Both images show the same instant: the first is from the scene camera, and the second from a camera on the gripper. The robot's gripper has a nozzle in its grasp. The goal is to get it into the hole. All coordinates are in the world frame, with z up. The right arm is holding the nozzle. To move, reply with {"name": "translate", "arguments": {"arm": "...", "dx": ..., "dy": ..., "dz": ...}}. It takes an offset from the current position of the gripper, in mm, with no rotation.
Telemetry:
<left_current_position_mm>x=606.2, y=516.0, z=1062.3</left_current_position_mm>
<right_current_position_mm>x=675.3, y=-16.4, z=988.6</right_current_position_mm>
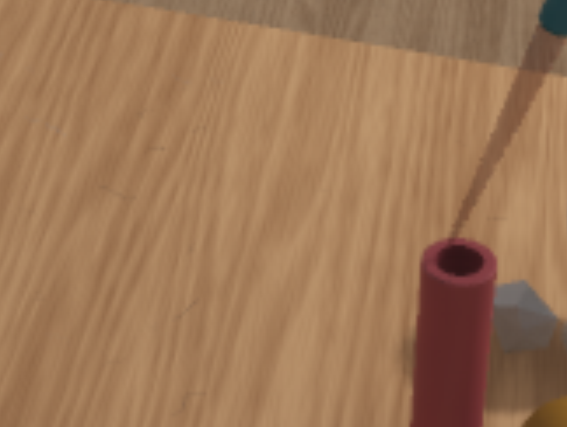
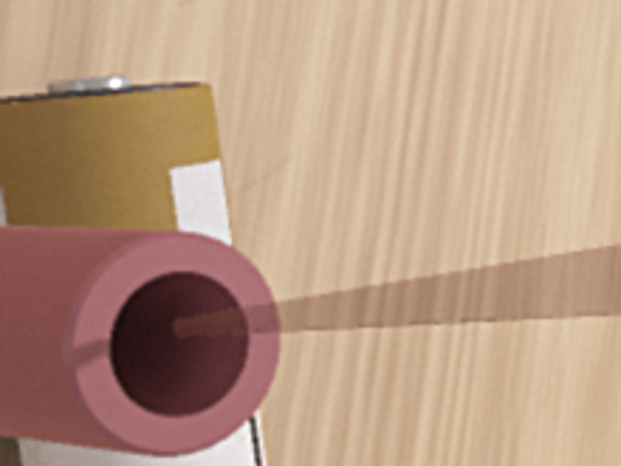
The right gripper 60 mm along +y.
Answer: {"name": "translate", "arguments": {"arm": "right", "dx": 0.0, "dy": 60.0, "dz": 0.0}}
